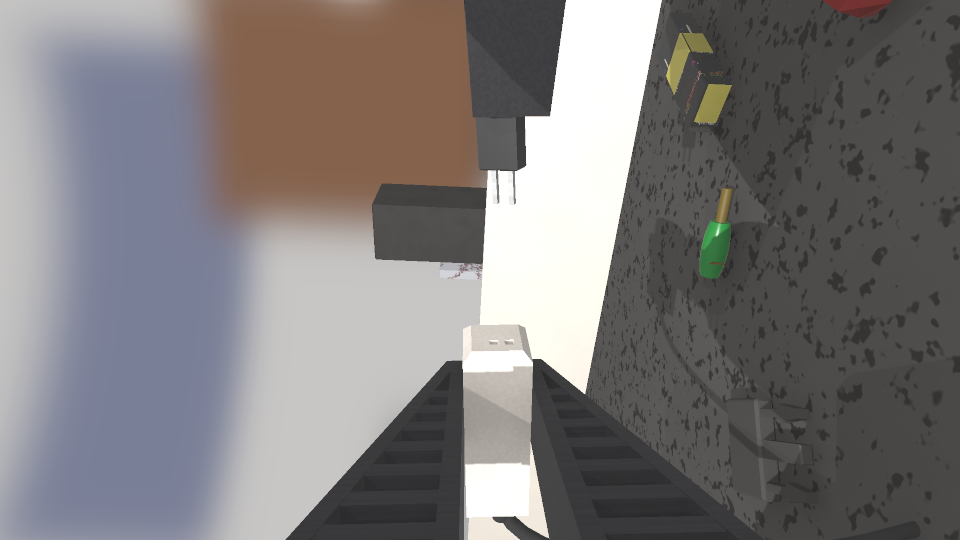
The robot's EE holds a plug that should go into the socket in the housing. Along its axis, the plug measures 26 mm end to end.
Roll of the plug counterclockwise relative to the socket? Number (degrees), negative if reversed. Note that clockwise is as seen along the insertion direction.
-27

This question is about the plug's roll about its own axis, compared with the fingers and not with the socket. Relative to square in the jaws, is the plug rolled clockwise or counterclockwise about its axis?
Clockwise

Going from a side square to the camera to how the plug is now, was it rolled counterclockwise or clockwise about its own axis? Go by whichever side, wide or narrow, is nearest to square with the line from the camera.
Clockwise

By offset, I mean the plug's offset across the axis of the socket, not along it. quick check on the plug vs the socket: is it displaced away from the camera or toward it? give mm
toward the camera, 4.1 mm

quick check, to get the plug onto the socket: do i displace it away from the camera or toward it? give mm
away from the camera, 4.1 mm

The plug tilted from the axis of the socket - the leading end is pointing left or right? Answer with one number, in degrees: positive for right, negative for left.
3

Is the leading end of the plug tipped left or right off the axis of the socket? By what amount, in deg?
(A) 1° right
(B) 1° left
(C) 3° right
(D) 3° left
C
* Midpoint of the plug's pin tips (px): x=504, y=203
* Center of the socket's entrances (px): x=501, y=342
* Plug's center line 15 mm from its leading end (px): x=500, y=125
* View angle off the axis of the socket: 61°
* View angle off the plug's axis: 76°
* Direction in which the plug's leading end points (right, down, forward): [0.06, 0.93, 0.36]
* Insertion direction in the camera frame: [0.01, 0.93, 0.37]
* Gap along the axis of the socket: 33.3 mm
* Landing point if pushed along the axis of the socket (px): x=503, y=351
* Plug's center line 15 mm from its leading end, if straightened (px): x=504, y=125
